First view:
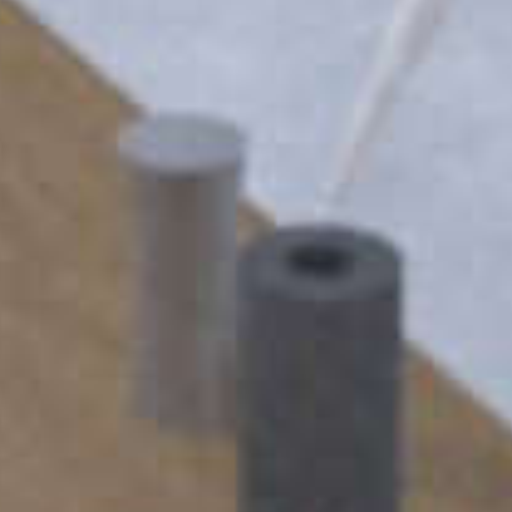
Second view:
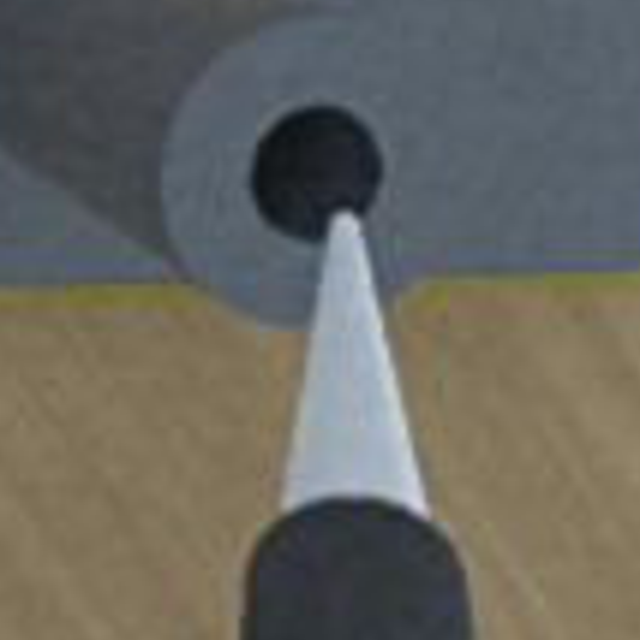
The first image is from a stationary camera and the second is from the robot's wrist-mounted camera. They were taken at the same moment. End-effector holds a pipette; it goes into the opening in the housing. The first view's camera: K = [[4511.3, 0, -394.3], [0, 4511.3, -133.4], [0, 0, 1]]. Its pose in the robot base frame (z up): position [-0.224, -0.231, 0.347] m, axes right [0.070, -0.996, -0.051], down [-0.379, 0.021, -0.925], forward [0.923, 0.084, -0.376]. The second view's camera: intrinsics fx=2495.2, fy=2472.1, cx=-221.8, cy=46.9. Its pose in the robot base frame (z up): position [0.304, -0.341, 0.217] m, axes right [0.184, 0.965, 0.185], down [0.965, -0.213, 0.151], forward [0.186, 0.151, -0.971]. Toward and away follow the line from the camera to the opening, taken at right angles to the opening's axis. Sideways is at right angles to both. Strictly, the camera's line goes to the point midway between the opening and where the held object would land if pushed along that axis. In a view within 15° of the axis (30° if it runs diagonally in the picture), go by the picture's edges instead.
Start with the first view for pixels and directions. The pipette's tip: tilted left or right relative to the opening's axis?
Left
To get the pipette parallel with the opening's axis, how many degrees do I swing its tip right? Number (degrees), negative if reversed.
+23
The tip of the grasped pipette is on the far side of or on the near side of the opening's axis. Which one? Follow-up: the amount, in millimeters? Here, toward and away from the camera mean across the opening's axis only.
Far side, 2.5 mm
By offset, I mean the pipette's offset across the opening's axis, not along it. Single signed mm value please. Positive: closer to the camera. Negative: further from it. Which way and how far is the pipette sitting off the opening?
-2.5
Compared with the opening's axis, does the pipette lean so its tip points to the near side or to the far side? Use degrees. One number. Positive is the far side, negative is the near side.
-6
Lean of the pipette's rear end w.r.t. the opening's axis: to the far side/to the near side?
Far side
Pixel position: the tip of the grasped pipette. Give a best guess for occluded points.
(324, 216)
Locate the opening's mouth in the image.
(320, 261)
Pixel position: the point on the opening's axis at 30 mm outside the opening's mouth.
(322, 69)
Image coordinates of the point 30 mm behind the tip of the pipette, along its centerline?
(411, 33)
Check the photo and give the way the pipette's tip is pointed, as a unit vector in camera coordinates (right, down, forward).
[-0.36, 0.88, 0.31]
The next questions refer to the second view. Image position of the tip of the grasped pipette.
(344, 225)
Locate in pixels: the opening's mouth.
(316, 173)
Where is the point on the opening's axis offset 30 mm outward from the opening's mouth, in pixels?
(508, 270)
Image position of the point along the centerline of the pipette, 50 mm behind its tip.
(354, 561)
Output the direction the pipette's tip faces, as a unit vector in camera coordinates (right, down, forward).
[0.20, -0.29, 0.94]
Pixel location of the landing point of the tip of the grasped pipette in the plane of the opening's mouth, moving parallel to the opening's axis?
(312, 207)
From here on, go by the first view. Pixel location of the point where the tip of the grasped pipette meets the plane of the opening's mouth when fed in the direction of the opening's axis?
(323, 252)
